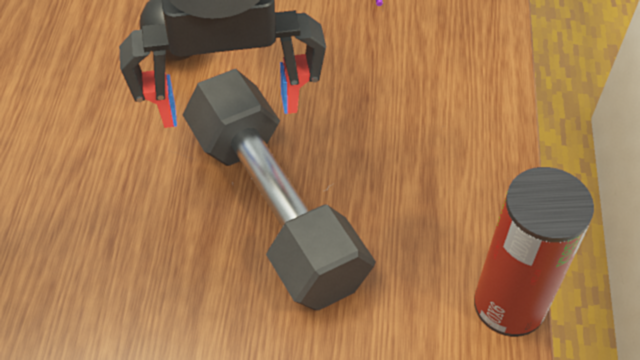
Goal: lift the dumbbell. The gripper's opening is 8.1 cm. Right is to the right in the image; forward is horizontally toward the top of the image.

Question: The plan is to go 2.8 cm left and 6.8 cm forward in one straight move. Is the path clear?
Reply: Yes.
